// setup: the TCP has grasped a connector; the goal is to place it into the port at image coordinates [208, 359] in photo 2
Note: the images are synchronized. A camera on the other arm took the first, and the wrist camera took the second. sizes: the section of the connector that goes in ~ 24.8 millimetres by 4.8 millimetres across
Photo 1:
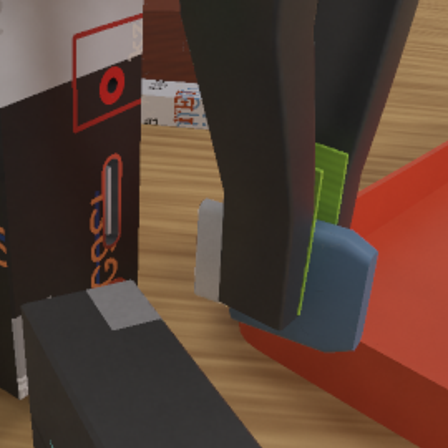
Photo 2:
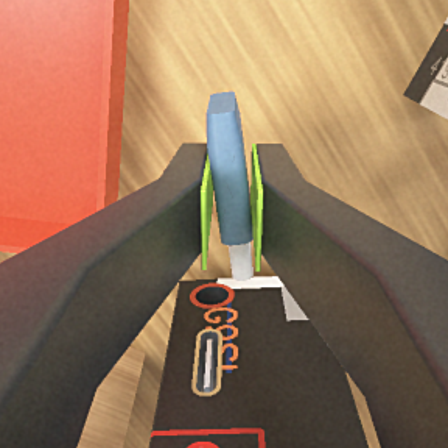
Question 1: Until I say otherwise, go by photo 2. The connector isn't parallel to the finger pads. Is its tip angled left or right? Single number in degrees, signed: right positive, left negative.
7.9
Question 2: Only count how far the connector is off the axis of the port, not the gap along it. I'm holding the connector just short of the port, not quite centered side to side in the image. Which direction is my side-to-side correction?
Leftward.
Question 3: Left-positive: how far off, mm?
-11.0 mm
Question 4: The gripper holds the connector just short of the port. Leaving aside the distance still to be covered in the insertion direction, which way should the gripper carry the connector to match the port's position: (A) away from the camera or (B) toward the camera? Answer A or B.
A
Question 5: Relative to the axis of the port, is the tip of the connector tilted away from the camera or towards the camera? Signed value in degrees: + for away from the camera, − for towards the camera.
0.5
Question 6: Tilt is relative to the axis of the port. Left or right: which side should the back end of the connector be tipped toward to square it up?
Right
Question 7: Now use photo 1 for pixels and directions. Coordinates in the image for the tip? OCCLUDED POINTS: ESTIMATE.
(200, 247)
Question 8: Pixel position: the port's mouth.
(111, 202)
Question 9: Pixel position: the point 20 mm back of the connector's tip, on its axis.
(281, 274)
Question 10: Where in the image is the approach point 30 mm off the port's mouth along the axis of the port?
(207, 240)
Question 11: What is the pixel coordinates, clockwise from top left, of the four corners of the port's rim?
(105, 162), (118, 155), (118, 239), (105, 247)
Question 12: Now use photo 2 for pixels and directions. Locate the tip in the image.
(242, 254)
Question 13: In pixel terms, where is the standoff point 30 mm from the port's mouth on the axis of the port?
(200, 265)
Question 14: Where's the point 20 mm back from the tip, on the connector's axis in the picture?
(232, 181)
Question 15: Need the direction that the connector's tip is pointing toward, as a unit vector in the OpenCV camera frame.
[0.14, 0.95, 0.29]
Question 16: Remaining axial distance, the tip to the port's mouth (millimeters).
35.4 mm
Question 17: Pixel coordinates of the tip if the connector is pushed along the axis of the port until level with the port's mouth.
(248, 371)
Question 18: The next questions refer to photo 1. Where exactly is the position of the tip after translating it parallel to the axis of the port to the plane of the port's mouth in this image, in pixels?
(83, 200)
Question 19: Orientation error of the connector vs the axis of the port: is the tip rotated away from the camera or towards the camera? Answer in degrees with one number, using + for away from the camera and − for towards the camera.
-2.9
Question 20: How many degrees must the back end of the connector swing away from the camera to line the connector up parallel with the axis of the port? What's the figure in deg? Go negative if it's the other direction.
-2.9
